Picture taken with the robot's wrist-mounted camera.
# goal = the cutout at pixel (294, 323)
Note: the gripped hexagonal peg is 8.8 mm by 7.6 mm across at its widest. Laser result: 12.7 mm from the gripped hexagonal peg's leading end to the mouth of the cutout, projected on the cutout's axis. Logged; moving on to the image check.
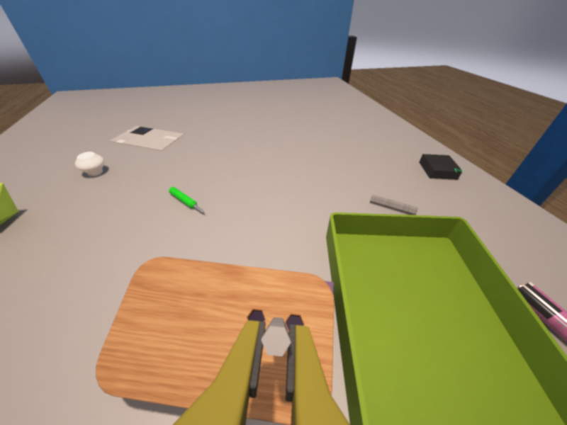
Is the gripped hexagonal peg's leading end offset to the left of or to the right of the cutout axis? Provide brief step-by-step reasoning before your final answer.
Tip at [277, 326], cutout at [294, 323]
Gap along the axis ≈ 12.7 mm
Pushed straight in, it lands at [278, 328]
Its miss has a component of 16.2 px to the left
Scale that way ≈ 1.96 px/mm
Offset = 16.2 / 1.96 = 8.3 mm
Final answer: left
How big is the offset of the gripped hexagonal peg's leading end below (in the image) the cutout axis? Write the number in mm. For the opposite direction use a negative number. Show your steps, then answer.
Tip at [277, 326], cutout at [294, 323]
Gap along the axis ≈ 12.7 mm
Pushed straight in, it lands at [278, 328]
Its miss has a component of 5.3 px toward the bottom of the picture
Scale that way ≈ 2.15 px/mm
Offset = 5.3 / 2.15 = 2.5 mm
Final answer: 2.5
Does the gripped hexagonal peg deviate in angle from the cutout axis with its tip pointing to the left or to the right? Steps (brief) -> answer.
Tip at [277, 326]
30 mm back along its center line: [276, 334]
If it were straight, that would be at [274, 318]
The difference has a component of 2.8 px to the right
At about 2.83 px/mm, that's 2.8 / 2.83 = 1.0 mm
Its rear end leans asin(1.0 / 30) = 2° that way, so its tip points to the left
Final answer: left
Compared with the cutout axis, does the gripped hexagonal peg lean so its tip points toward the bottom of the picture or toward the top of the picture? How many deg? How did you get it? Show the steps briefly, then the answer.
Tip at [277, 326]
30 mm back along its center line: [276, 334]
If it were straight, that would be at [274, 318]
The difference has a component of 15.9 px toward the bottom of the picture
At about 3.1 px/mm, that's 15.9 / 3.1 = 5.1 mm
Its rear end leans asin(5.1 / 30) = 10° that way, so its tip points toward the top of the picture
Final answer: up, 10 degrees
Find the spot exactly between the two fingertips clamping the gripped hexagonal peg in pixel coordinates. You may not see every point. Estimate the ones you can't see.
[277, 327]
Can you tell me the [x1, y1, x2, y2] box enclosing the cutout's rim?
[285, 314, 303, 332]
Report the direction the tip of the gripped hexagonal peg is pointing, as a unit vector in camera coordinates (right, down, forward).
[-0.01, 0.34, 0.94]
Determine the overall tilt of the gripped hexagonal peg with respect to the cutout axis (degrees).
10 degrees
